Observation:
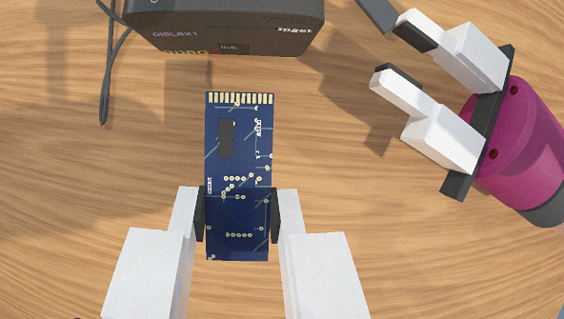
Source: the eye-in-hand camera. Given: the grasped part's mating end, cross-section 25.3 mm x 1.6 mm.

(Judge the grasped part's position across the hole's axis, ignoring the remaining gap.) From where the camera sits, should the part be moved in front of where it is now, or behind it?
in front

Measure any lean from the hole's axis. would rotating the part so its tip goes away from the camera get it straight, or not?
yes

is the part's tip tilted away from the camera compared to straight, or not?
no

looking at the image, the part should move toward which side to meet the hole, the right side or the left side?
the left side
